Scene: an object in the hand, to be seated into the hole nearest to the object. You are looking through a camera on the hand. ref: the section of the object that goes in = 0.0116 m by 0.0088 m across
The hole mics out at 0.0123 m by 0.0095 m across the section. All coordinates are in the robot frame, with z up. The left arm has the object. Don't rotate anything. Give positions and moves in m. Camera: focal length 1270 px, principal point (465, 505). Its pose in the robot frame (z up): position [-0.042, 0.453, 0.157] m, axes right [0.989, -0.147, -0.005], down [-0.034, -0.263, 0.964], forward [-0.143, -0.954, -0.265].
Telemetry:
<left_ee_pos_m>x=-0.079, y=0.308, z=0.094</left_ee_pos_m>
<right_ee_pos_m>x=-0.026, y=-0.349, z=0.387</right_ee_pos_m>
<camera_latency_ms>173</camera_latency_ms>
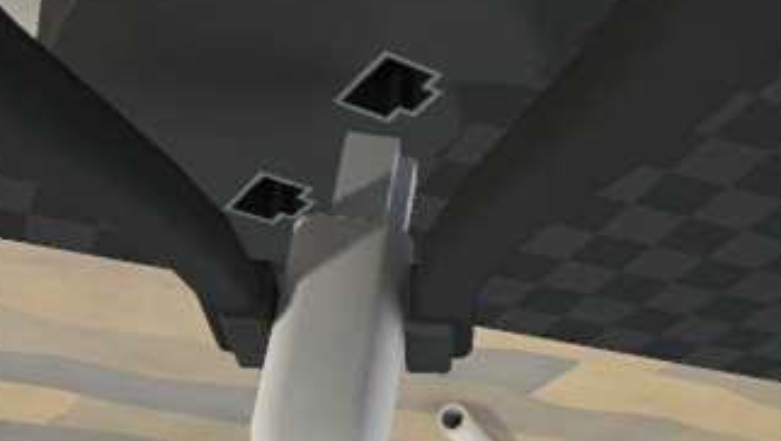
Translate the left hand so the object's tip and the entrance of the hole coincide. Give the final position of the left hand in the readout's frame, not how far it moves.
x=-0.078, y=0.306, z=0.081

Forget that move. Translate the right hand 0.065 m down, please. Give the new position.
x=-0.026, y=-0.349, z=0.322

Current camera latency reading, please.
173 ms
